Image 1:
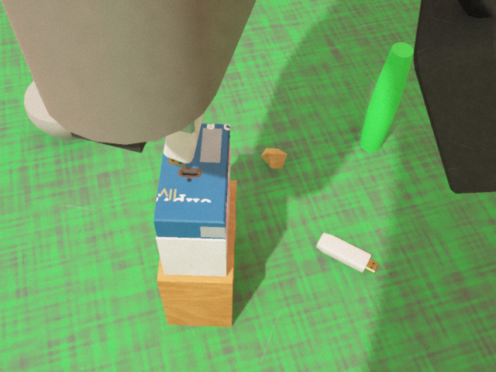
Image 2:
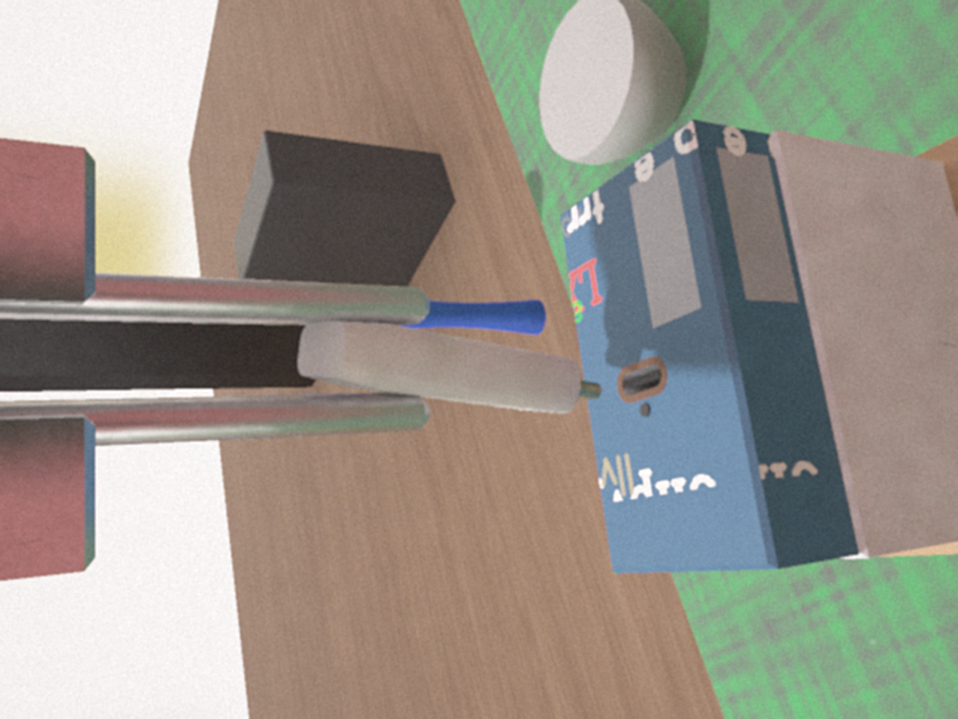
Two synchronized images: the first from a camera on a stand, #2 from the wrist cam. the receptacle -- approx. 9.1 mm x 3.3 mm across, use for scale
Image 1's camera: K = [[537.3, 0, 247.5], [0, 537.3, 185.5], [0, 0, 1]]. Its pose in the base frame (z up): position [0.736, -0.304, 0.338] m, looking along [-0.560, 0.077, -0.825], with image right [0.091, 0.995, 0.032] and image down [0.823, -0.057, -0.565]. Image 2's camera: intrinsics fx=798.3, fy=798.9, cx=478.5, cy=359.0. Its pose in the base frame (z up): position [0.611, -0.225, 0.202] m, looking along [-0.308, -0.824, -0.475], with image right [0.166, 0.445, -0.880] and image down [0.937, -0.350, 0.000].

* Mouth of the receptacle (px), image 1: (190, 172)
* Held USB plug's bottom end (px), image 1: (176, 164)
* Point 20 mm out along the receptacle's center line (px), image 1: (187, 146)
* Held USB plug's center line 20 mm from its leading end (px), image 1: (182, 135)
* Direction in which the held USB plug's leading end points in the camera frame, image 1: [-0.22, 0.62, 0.75]
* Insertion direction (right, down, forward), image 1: [-0.03, 0.56, 0.82]
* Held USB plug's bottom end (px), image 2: (582, 390)
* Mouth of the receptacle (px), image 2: (641, 380)
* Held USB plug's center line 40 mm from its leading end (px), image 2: (345, 353)
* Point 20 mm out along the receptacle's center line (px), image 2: (525, 382)
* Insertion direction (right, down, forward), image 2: [0.88, 0.00, 0.47]
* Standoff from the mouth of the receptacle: 6.4 mm
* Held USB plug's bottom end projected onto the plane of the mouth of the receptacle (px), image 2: (616, 389)
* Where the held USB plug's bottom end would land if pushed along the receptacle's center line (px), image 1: (177, 172)

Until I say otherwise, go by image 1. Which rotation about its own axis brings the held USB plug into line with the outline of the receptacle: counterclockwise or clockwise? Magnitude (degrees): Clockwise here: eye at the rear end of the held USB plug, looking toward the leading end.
Counterclockwise, 14 degrees

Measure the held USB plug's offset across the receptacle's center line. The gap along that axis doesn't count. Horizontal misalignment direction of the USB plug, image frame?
left

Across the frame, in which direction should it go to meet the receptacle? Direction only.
right

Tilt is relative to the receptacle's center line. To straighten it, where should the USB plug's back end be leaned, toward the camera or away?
It should be leaned toward the camera.

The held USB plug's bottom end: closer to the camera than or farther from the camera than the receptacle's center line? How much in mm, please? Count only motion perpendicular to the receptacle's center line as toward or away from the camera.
Farther, 0.9 mm

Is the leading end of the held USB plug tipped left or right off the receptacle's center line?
Left

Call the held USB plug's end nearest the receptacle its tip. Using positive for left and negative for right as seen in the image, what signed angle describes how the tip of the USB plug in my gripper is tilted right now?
12°

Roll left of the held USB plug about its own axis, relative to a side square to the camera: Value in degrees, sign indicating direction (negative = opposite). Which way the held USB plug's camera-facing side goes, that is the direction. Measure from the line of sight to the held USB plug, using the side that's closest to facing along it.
11
